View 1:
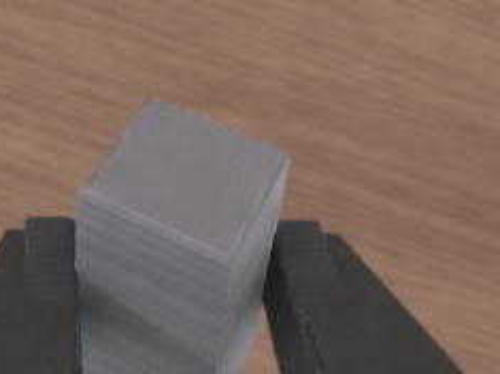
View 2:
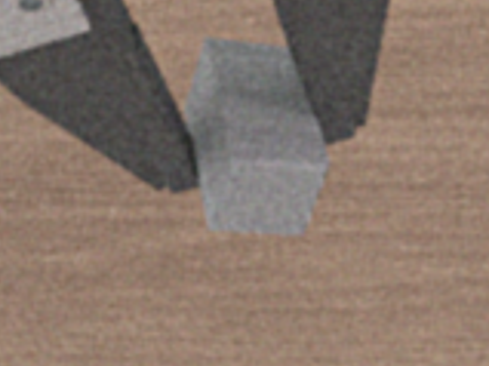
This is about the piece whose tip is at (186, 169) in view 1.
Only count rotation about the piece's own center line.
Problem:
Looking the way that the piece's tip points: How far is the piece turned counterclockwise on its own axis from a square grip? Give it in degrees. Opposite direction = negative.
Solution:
31
